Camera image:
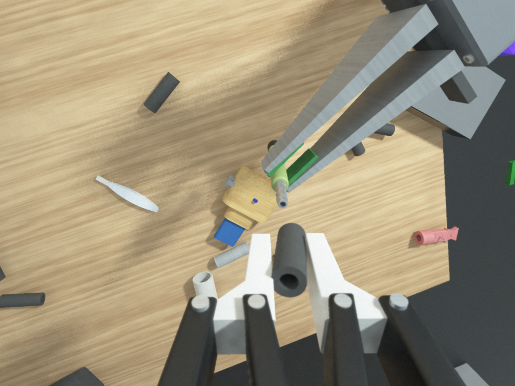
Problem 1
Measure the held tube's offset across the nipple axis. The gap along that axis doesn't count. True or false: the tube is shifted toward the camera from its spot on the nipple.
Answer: False

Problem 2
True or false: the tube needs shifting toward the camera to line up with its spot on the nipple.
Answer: True

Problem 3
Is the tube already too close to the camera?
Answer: No

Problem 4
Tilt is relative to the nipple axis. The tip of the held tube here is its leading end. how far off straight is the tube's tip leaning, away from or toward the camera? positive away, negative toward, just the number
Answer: +12°

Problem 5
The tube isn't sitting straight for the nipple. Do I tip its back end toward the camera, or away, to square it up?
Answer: Away

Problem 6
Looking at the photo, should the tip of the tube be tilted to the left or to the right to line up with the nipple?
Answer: To the left.

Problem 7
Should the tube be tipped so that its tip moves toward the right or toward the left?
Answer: Its tip should move toward the left.

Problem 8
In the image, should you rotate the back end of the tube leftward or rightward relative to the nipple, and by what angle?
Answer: Rightward, 6°

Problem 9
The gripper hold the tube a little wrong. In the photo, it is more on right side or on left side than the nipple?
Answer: Right side
